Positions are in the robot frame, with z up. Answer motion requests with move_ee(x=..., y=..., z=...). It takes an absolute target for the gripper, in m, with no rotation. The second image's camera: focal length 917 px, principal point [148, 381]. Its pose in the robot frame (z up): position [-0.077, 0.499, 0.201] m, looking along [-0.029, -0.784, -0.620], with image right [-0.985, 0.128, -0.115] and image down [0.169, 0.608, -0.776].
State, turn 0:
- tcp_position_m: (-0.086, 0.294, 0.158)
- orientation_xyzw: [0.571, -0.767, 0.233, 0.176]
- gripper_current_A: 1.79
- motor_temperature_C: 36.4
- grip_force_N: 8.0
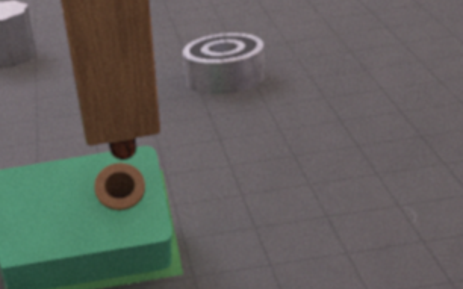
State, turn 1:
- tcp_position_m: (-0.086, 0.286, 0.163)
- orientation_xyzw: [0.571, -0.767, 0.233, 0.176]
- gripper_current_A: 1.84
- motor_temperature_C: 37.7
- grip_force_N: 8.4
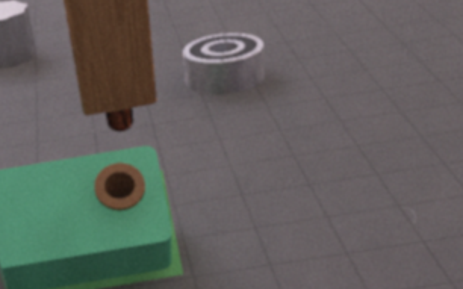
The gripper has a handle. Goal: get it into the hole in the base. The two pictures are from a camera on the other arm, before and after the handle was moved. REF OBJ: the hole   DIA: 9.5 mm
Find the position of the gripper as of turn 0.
(-0.086, 0.294, 0.158)
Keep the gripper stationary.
move_ee(x=-0.086, y=0.286, z=0.163)
